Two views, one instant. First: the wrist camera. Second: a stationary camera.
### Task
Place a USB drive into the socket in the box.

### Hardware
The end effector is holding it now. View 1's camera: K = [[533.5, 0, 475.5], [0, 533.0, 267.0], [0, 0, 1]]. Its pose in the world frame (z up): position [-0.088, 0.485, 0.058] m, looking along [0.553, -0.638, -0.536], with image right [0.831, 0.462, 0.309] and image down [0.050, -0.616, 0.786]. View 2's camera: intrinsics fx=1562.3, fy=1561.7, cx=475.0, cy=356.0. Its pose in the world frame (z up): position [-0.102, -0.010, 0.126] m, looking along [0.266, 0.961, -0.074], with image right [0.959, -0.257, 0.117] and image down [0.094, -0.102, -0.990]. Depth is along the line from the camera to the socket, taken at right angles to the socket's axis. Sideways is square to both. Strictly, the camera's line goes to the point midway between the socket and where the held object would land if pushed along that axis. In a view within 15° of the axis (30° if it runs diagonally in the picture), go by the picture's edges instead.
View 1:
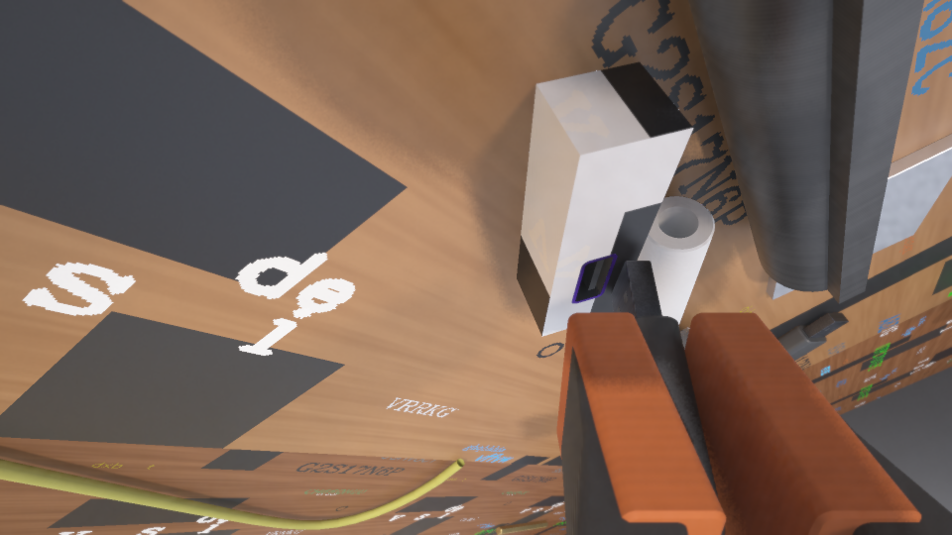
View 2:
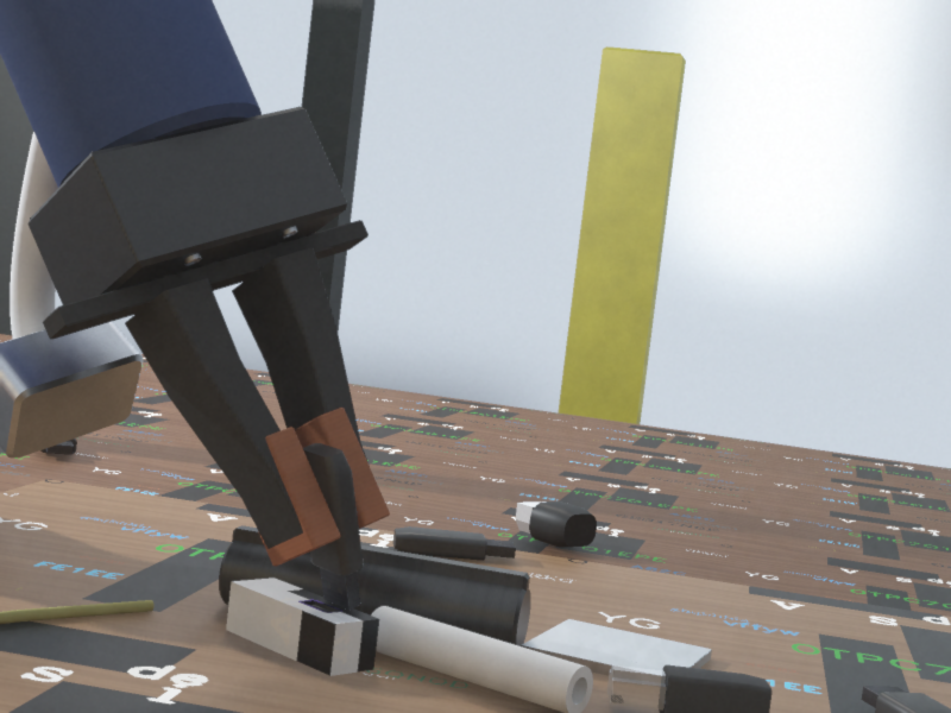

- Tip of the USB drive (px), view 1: [629, 277]
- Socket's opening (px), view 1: [593, 280]
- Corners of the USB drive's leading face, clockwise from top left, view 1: [625, 259], [651, 259], [633, 294], [610, 294]
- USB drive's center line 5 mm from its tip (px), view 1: [634, 301]
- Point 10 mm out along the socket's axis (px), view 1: [618, 327]
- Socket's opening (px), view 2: [320, 606]
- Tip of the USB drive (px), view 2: [342, 602]
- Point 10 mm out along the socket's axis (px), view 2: [324, 572]
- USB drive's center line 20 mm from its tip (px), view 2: [334, 540]
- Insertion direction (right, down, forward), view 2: [-0.12, 0.99, 0.07]
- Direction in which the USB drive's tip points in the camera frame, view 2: [0.09, 0.95, 0.30]
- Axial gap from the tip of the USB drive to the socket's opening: 1 mm
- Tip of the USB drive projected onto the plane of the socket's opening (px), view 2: [342, 605]
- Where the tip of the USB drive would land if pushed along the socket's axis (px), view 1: [627, 273]
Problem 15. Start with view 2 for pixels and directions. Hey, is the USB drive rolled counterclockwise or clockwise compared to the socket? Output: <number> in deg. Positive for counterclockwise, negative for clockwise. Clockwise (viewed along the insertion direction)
0
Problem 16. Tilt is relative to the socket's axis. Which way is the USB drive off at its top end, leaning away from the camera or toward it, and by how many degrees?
Toward the camera, 13°
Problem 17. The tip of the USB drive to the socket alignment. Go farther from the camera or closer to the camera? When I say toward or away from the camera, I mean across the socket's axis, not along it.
Closer
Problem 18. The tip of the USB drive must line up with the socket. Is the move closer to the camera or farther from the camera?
Closer
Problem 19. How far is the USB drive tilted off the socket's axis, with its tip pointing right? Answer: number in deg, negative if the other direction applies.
13
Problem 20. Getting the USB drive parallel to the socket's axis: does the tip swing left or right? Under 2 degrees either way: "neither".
Left
